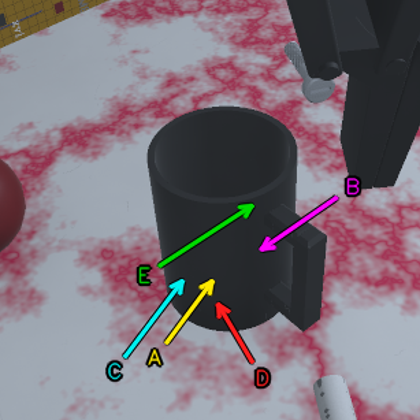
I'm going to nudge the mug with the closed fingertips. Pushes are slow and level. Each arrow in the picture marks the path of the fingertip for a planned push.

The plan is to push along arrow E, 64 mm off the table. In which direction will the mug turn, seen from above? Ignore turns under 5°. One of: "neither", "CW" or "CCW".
CCW
